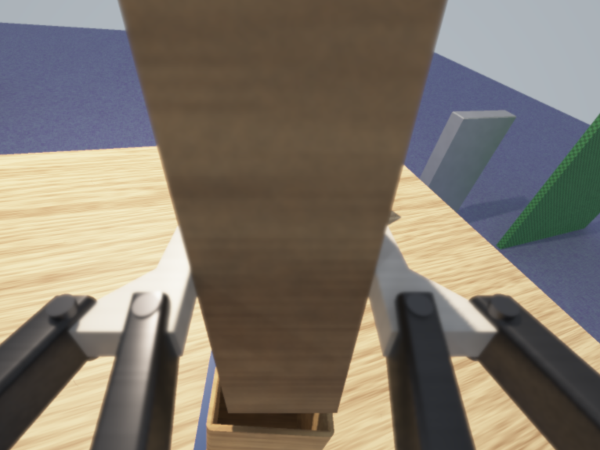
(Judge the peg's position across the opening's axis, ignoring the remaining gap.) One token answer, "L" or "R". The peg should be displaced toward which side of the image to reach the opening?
L
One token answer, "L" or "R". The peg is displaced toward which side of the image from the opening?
R
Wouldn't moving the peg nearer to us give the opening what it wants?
Yes
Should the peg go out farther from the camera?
No
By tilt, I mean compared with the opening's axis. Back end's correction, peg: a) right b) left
a
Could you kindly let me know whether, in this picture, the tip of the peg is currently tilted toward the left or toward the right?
The tip is tilted toward the right.
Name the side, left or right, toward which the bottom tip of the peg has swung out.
right
